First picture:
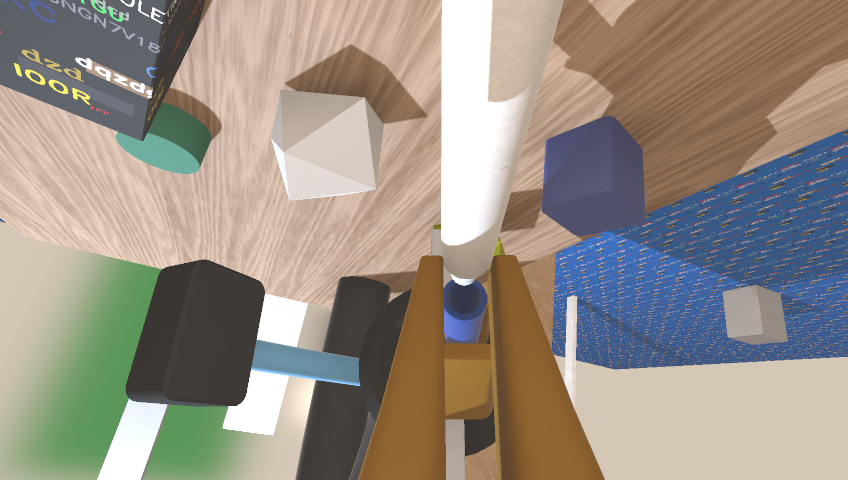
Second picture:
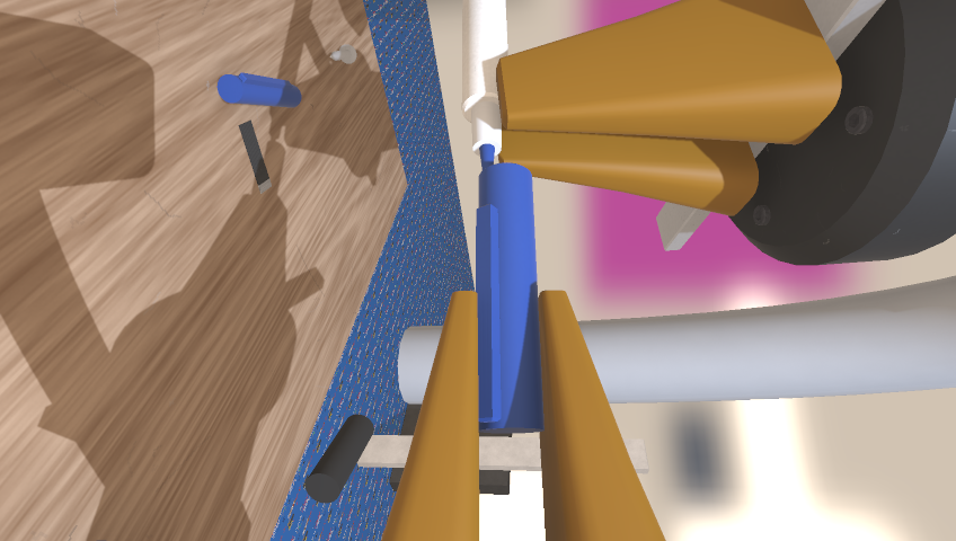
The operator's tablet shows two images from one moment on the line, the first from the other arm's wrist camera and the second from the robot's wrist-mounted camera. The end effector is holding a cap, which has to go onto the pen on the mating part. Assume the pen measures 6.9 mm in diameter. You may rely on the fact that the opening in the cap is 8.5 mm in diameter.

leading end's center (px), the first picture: (464, 297)
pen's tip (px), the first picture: (462, 282)
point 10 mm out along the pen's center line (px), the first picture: (461, 295)
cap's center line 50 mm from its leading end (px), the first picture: (461, 340)
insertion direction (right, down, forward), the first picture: [-0.02, -0.43, -0.90]
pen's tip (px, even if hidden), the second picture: (487, 174)
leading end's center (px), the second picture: (505, 177)
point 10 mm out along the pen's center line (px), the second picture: (488, 215)
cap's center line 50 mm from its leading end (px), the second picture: (510, 422)
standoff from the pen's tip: 0.6 mm
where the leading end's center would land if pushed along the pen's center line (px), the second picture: (505, 175)
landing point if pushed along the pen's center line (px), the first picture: (464, 296)
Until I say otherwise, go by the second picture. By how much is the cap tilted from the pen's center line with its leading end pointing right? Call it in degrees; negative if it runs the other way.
+1
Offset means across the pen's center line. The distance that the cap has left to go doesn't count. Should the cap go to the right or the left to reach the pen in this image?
The left
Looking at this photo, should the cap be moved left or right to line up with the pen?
It should be moved left.
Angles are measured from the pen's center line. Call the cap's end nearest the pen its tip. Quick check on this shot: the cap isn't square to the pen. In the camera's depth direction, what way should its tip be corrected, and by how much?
Away from the camera, 2°
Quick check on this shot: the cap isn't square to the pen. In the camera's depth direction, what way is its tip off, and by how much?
Toward the camera, 2°
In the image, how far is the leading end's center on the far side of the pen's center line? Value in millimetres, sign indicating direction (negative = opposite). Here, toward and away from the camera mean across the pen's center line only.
+0.4
